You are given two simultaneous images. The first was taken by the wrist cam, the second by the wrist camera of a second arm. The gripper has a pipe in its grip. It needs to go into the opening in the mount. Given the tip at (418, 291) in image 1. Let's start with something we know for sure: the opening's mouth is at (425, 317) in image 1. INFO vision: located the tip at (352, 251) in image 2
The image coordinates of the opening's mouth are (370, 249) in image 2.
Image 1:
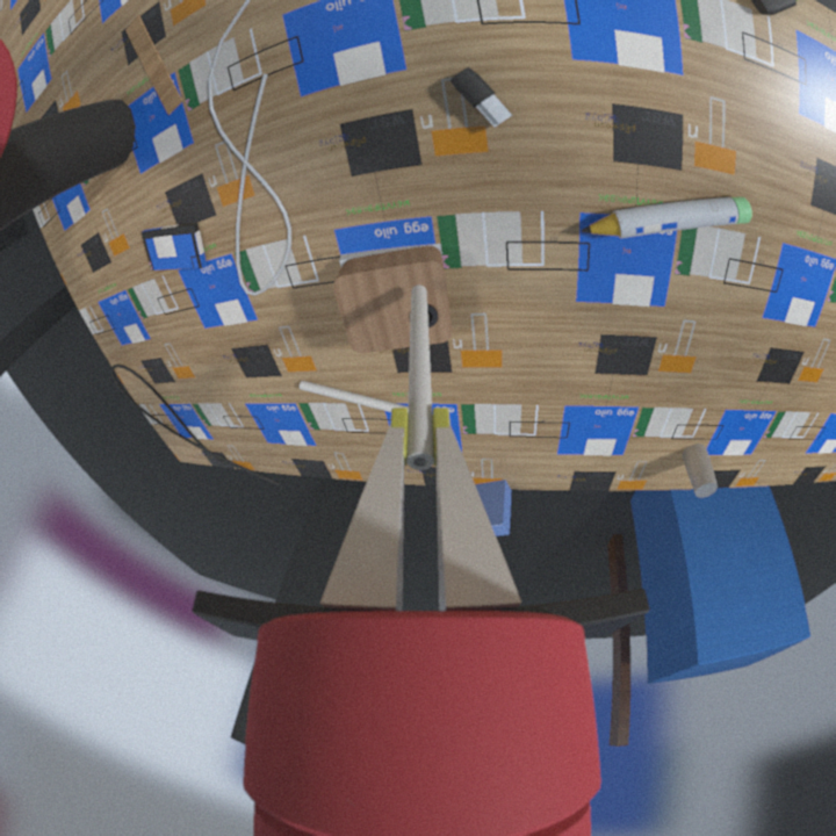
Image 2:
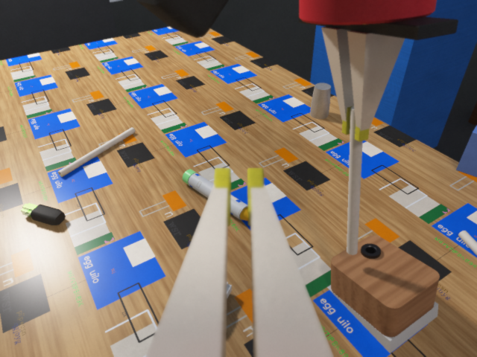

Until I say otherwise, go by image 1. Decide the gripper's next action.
Shift the pipe 3 mm right and 22 mm away from the camera. Then push it straight in.
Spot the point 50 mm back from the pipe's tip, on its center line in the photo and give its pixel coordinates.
(419, 339)
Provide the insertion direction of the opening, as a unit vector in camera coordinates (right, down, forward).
[-0.01, -0.69, 0.72]
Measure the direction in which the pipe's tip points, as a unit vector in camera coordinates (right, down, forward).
[-0.01, -0.69, 0.72]
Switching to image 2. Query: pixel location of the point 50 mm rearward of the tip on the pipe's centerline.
(354, 197)
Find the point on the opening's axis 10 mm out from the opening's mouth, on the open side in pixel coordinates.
(371, 240)
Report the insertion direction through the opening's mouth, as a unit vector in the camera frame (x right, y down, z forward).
[0.12, 0.86, 0.50]
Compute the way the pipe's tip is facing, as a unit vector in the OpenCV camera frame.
[0.12, 0.86, 0.50]
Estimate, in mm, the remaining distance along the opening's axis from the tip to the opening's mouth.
11 mm
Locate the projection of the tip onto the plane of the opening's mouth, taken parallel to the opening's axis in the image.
(351, 261)
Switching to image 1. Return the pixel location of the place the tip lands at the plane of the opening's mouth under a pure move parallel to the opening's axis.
(418, 284)
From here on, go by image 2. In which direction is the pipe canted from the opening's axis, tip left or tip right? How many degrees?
0°
